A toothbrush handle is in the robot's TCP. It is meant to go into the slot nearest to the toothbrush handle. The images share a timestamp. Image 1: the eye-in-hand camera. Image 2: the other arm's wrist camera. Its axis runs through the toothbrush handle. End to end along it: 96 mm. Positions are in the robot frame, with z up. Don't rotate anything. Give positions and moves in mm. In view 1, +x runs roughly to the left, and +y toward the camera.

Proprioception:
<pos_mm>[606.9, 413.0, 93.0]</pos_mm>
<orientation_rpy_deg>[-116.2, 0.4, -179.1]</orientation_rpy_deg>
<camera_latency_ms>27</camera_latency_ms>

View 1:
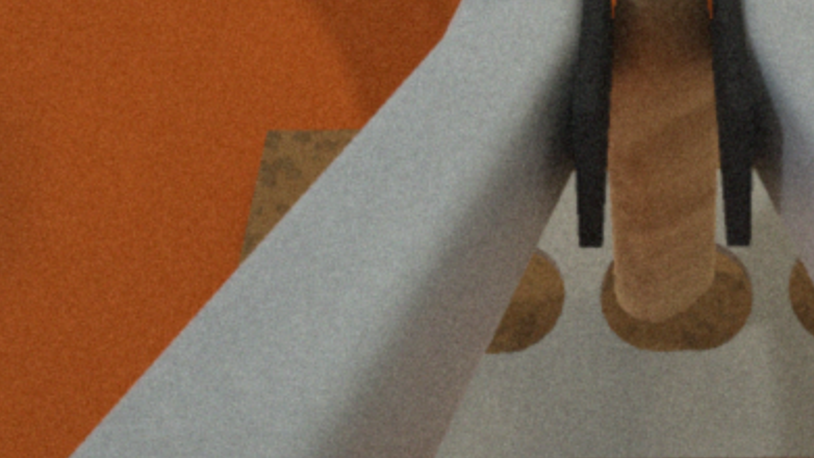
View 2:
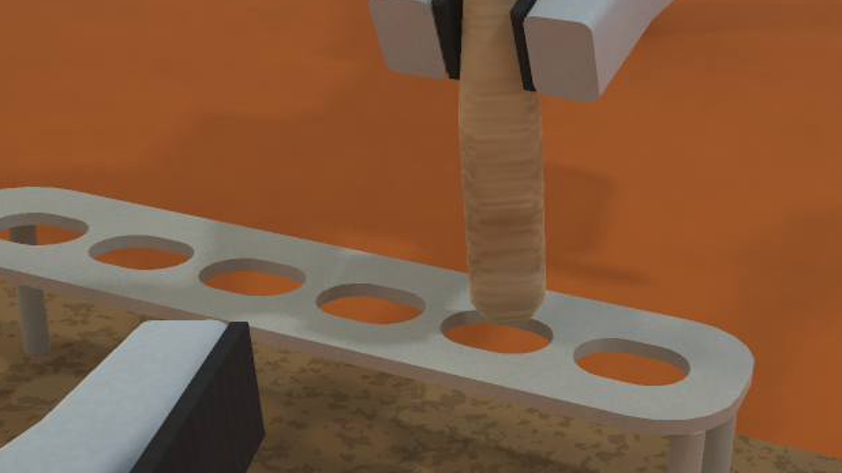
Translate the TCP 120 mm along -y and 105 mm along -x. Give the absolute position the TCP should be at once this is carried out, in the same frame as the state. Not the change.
[501.9, 293.0, 93.0]
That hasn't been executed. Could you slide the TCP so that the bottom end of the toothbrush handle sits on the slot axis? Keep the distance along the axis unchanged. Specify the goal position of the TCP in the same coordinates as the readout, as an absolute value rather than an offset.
[605.6, 411.3, 93.0]
